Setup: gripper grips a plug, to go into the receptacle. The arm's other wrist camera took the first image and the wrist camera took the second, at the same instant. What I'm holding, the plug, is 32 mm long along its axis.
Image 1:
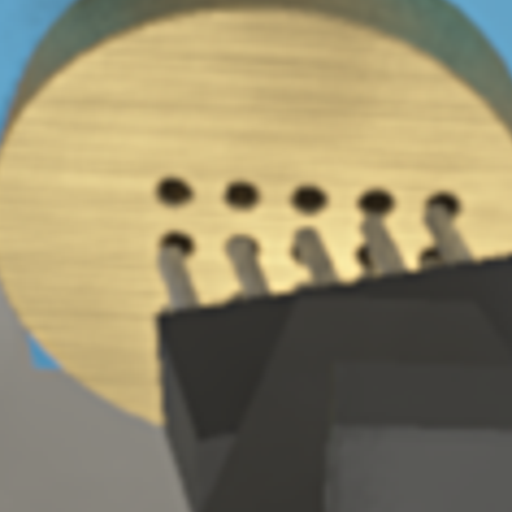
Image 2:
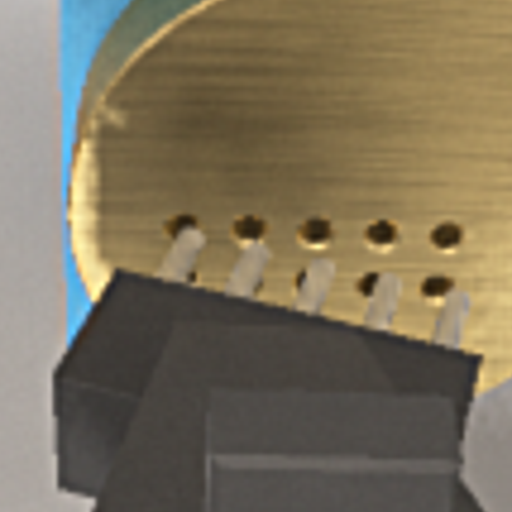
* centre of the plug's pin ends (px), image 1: (304, 263)
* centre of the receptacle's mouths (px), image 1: (308, 227)
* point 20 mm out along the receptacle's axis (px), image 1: (302, 340)
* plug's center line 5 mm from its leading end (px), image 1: (317, 289)
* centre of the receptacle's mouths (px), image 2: (313, 259)
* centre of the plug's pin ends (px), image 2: (319, 294)
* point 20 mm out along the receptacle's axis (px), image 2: (327, 369)
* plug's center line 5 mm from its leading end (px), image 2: (309, 320)
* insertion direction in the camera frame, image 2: [-0.06, -0.73, 0.68]
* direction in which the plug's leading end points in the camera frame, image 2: [0.27, -0.70, 0.67]
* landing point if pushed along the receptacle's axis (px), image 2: (315, 260)
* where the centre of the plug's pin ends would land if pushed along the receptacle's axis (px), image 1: (306, 226)
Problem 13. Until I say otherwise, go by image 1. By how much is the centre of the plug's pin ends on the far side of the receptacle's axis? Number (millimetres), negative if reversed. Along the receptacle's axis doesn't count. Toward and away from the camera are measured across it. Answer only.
0.0
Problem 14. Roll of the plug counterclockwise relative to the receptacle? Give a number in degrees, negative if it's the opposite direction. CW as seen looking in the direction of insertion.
0
